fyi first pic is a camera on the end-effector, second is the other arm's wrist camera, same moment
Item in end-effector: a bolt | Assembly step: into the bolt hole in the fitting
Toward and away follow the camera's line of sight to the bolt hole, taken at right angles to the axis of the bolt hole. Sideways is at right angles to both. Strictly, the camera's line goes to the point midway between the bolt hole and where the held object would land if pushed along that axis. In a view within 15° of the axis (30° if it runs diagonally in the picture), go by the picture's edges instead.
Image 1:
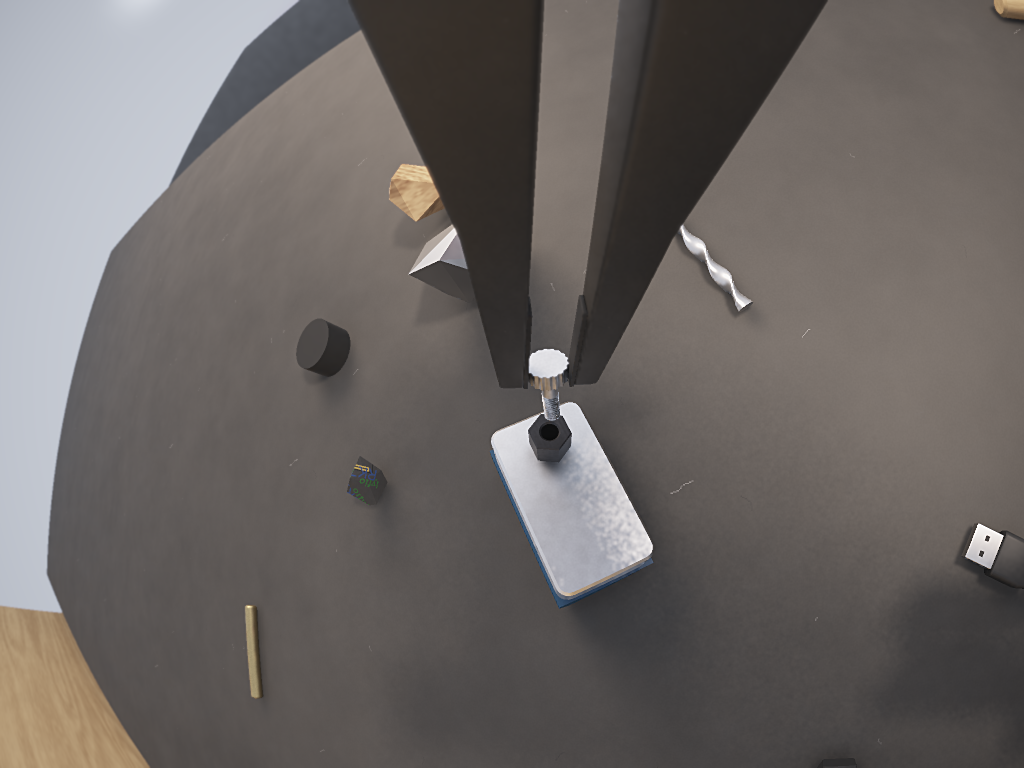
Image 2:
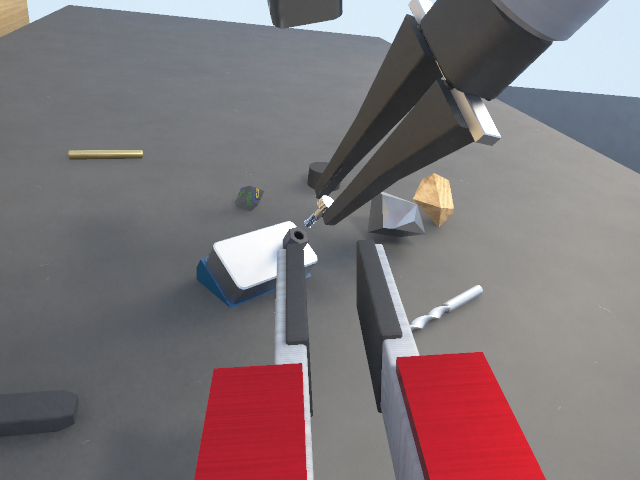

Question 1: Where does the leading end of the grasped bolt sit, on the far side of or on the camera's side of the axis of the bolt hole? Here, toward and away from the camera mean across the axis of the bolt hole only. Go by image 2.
camera's side
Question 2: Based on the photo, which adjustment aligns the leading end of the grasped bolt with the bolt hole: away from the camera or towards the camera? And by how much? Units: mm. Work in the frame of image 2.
0.7 mm away
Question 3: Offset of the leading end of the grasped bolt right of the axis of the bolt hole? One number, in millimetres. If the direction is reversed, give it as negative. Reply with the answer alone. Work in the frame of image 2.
0.7
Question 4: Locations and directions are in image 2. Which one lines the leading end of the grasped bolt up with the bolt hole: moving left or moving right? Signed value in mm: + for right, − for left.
-0.7
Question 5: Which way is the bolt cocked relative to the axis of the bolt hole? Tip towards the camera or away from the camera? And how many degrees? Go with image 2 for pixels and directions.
13 deg towards
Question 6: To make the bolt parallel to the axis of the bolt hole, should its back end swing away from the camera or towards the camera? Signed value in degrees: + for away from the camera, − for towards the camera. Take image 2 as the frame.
-13
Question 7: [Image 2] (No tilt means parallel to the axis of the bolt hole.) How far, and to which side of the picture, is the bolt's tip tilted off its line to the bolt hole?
11° to the left
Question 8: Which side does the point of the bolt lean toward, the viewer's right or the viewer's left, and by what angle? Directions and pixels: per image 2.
The viewer's left, 11°
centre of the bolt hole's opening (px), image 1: [549, 431]
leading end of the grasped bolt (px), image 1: [552, 415]
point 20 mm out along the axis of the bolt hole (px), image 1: [549, 403]
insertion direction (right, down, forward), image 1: [0.08, 0.49, 0.87]
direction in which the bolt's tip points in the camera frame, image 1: [0.13, 0.71, 0.69]
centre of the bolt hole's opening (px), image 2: [299, 235]
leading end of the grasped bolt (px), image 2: [307, 224]
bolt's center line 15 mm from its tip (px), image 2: [322, 209]
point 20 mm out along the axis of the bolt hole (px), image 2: [312, 215]
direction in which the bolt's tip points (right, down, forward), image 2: [-0.64, 0.59, 0.50]
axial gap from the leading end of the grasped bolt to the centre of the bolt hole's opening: 12.0 mm
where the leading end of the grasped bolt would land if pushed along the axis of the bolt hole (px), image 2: [299, 236]
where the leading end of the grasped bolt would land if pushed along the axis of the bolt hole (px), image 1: [552, 430]
